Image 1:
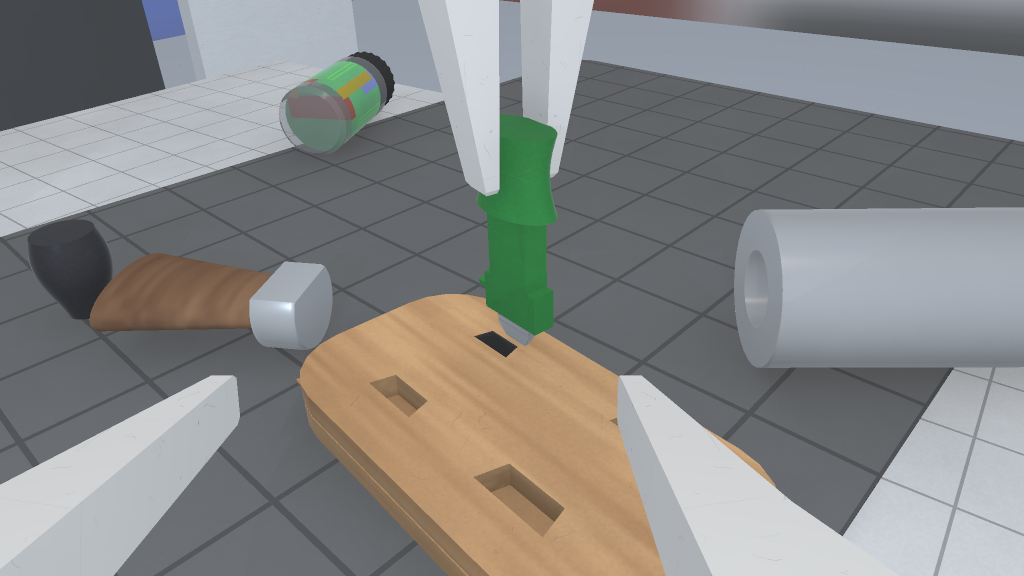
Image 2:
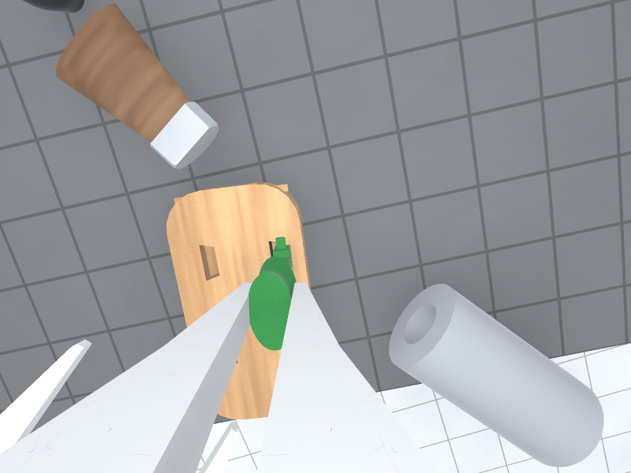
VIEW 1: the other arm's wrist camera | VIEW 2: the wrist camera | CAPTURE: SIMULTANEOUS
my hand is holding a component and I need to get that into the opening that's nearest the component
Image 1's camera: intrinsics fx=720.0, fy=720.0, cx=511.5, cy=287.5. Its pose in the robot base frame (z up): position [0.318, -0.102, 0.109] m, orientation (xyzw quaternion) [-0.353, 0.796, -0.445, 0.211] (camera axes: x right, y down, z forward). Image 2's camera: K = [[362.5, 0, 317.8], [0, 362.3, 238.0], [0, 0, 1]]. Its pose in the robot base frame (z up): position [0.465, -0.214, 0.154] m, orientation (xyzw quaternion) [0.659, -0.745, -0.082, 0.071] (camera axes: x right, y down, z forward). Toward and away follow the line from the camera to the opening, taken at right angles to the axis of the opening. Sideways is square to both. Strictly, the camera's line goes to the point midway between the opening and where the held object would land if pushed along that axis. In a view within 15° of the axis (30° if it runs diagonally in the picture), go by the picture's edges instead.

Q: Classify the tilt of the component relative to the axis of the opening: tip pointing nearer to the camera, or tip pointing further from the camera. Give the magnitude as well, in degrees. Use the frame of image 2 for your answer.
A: further, 1 degree
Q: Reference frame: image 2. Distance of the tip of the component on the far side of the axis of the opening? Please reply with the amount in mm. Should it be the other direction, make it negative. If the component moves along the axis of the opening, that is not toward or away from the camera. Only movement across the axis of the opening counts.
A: 1.6
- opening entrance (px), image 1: (497, 342)
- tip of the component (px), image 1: (519, 338)
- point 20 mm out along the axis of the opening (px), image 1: (494, 270)
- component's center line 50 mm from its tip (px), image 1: (513, 135)
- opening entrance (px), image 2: (276, 254)
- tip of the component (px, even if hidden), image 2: (286, 262)
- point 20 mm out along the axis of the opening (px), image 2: (270, 268)
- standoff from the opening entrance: 1.3 mm
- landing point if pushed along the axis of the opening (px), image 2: (287, 261)
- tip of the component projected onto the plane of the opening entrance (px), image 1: (519, 342)
